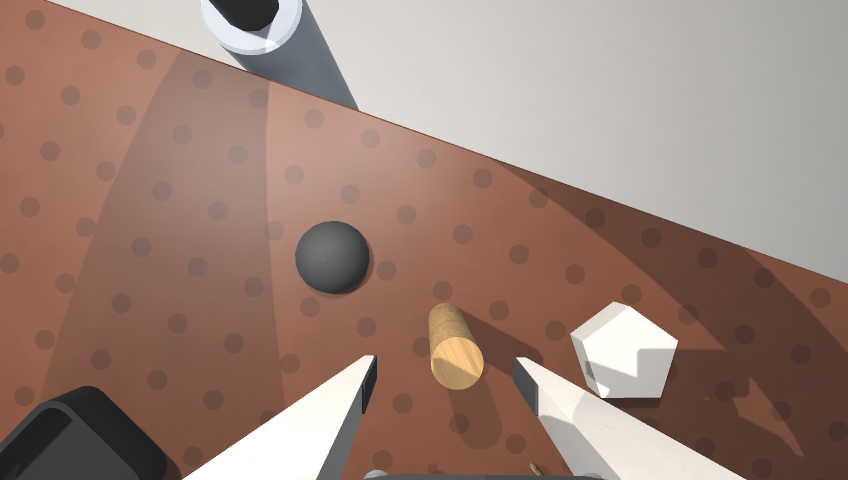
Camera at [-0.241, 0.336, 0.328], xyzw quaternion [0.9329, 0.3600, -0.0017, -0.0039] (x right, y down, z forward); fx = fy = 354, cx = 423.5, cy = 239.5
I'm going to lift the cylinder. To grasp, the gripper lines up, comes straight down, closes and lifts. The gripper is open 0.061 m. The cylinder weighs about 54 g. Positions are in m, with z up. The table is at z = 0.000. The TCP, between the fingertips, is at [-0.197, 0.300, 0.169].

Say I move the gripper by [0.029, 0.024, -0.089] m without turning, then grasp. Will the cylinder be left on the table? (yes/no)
yes

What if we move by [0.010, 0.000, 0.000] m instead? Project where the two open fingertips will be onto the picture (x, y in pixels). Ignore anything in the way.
[393, 382] and [529, 383]

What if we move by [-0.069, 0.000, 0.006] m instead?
[257, 264] and [398, 266]

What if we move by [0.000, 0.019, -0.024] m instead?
[407, 323] and [525, 325]

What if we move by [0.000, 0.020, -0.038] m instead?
[410, 316] and [520, 317]
